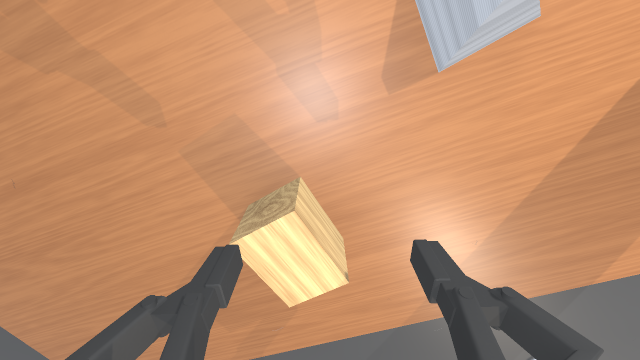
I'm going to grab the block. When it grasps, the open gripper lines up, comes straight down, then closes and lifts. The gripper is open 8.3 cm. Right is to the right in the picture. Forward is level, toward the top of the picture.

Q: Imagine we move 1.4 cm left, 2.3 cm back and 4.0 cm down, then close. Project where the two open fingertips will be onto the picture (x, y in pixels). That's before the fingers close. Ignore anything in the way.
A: [243, 239] and [364, 235]

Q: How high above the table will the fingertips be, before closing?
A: 1.7 cm

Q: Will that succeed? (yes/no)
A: yes

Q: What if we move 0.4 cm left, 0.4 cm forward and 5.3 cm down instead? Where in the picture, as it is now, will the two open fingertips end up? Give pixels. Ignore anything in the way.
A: [257, 195] and [379, 191]

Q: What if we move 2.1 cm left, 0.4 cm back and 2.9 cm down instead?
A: [222, 226] and [358, 222]

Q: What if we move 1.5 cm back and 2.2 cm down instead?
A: [255, 248] and [394, 244]

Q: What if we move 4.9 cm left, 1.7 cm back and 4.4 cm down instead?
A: [193, 227] and [313, 224]

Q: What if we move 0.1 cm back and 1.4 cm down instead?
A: [248, 237] and [402, 233]

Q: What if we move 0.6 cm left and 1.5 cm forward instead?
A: [223, 230] and [402, 225]

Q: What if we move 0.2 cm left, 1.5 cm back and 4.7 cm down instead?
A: [262, 223] and [381, 219]
